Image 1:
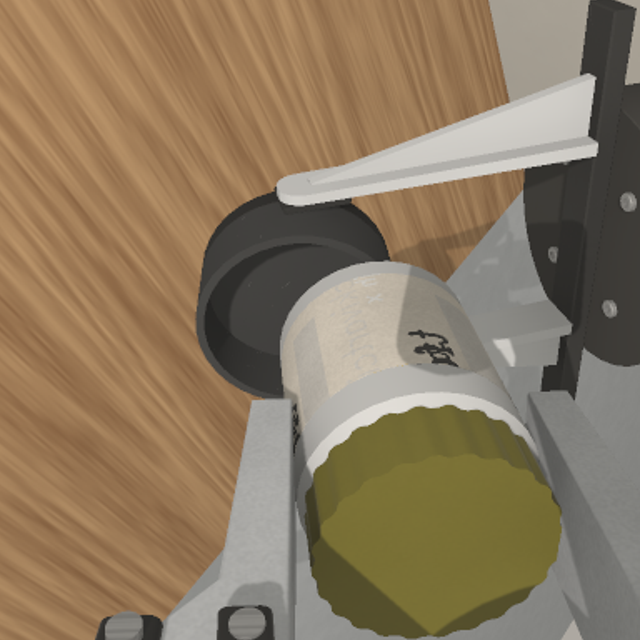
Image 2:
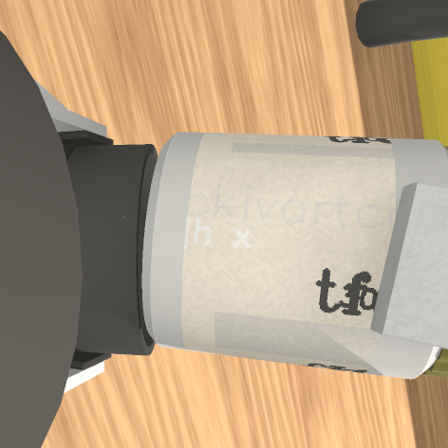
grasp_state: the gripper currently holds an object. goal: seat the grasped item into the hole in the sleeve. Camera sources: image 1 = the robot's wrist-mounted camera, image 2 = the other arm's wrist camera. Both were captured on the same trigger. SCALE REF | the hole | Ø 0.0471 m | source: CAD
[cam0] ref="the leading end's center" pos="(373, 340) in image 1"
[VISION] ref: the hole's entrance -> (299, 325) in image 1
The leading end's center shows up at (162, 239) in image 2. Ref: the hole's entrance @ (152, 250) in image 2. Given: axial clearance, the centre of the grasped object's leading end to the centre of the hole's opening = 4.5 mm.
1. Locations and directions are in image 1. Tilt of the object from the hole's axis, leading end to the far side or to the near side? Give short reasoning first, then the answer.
If it were straight, the object would be seen about 39° from end-on
It's seen about 36° from end-on
Its rear end leans 39 - 36 = 3° to the near side, so its leading end points to the far side
So: far side
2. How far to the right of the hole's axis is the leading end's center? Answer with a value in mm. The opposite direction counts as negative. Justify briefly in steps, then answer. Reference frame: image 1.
Leading end at (373, 340), hole at (299, 325)
Gap along the axis ≈ 4.5 mm
Pushed straight in, it lands at (370, 328)
Its miss has a component of 69.8 px right
Scale that way ≈ 4.03 px/mm
Offset = 69.8 / 4.03 = 17.3 mm
So: 17.3
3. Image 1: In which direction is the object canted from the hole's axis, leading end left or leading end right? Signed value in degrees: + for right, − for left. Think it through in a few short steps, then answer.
Leading end at (373, 340)
50 mm back along its center line: (419, 492)
If it were straight, that would be at (405, 506)
The difference has a component of 15.8 px right
At about 5.37 px/mm, that's 15.8 / 5.37 = 2.9 mm
Its rear end leans asin(2.9 / 50) = 3° that way, so its leading end points left
So: -3
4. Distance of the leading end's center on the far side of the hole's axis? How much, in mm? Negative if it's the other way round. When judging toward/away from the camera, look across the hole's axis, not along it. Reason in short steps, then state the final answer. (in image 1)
Image 1: leading end at (373, 340), hole at (299, 325)
Image 2: leading end at (162, 239), hole at (152, 250)
Let g be the gap along the axis, d the offset away from image 1's camera, and s the offset to the right in image 1
s ≈ 17.3 mm
In image 1 it looks 4.8 mm out along the axis: 0.61 g + 0.79 d - 0.06 s = 4.8
In image 2 it looks 2.2 mm out along the axis: 0.99 g - 0.01 d - 0.13 s = 2.2
Solving: g = 4.5 mm, d = 3.9 mm
So: 3.9
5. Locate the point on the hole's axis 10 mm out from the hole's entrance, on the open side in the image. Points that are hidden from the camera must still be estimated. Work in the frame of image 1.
(301, 350)
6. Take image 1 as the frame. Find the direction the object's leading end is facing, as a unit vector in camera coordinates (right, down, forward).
[-0.10, -0.44, 0.89]
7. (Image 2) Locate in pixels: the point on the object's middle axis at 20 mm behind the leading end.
(258, 247)
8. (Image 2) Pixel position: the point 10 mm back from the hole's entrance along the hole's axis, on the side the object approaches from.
(193, 250)
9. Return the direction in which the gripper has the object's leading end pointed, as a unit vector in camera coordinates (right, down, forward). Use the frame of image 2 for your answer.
[-0.95, -0.09, 0.29]
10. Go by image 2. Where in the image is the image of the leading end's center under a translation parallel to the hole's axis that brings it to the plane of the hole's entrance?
(142, 239)
